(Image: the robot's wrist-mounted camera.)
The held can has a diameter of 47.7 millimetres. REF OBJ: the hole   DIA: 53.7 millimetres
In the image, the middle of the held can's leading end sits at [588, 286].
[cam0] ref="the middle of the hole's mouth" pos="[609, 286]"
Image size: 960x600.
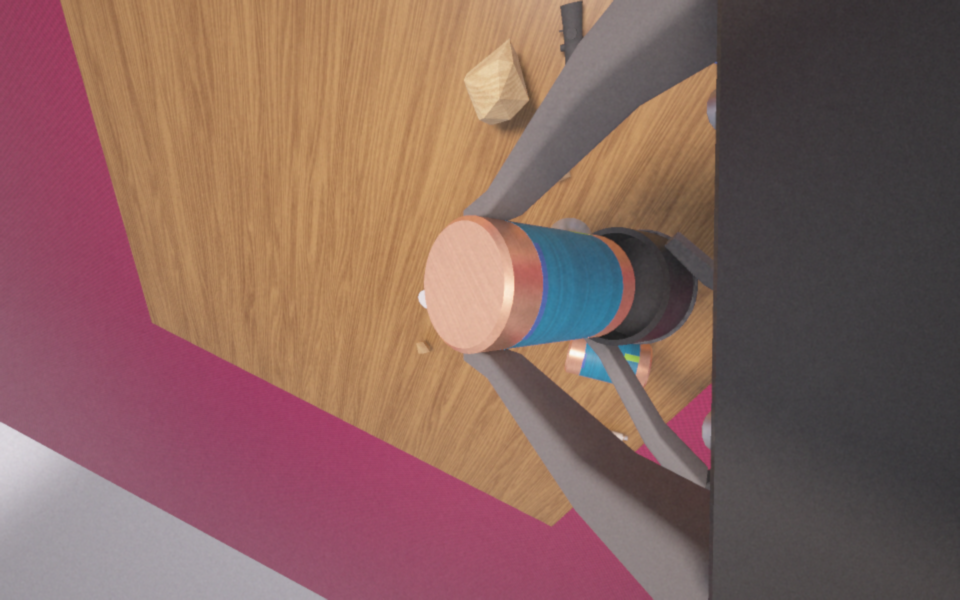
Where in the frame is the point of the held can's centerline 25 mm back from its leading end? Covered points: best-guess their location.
[555, 286]
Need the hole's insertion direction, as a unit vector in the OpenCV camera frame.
[0.75, -0.02, 0.66]
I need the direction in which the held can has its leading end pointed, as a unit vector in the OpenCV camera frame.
[0.75, -0.02, 0.66]
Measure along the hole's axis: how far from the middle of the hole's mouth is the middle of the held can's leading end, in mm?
18.5 mm
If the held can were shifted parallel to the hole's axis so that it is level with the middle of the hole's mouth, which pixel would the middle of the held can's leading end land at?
[609, 286]
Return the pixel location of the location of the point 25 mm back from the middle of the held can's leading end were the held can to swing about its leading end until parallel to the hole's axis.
[555, 286]
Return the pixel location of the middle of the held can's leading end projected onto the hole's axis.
[588, 286]
